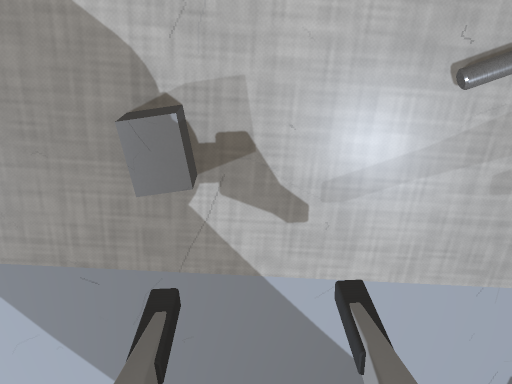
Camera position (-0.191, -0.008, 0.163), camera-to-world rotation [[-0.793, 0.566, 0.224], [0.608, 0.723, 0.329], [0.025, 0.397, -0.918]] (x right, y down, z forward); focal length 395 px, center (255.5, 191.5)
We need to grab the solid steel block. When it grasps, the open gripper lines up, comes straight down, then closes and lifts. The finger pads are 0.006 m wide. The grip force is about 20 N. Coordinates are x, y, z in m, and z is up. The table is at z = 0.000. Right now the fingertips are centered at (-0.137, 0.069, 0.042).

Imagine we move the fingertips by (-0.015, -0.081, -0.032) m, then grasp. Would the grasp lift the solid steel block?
No

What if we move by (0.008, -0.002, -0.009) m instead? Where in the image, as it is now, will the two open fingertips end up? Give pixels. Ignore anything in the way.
(163, 289) and (309, 283)

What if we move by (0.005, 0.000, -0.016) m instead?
(177, 278) and (316, 271)

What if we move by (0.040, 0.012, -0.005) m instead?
(130, 356) and (268, 349)

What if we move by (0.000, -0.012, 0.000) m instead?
(158, 276) and (317, 269)

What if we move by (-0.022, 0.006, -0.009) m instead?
(236, 264) and (385, 257)

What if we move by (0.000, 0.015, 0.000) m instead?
(206, 322) and (355, 315)

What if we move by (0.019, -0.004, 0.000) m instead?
(135, 316) and (286, 308)
